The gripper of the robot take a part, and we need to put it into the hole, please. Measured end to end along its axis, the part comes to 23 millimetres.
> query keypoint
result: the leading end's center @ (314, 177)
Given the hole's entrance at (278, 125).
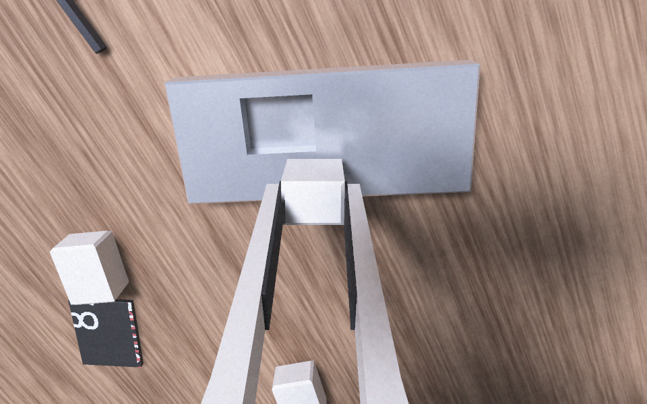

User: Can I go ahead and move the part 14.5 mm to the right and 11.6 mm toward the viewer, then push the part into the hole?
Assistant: Not yet. That move goes the wrong way. Swing the part's rear end 4 degrees away from the viewer, pivoting on its leading end. Roll it 3 degrees anticlockwise, as seen from its rear end. Shift the part 14.5 mm to the left and 11.6 mm toward the viewer. Then push it straight in.
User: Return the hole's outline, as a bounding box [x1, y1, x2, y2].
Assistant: [239, 94, 316, 154]
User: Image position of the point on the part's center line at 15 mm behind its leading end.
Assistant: (313, 193)
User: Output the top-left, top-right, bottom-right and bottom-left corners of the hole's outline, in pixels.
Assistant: (239, 98), (312, 94), (316, 151), (247, 154)
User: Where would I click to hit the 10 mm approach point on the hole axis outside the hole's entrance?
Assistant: (274, 134)
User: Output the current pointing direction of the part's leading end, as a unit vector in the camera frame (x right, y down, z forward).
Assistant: [0.00, -0.35, 0.94]
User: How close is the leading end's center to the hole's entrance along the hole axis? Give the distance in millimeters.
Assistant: 2.3 mm
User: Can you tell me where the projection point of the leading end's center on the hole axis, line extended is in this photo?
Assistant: (277, 127)
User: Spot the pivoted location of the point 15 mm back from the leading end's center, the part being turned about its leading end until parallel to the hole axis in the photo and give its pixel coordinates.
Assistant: (311, 196)
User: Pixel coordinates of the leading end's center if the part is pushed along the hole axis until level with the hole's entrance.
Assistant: (315, 174)
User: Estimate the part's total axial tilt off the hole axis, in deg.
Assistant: 4 degrees
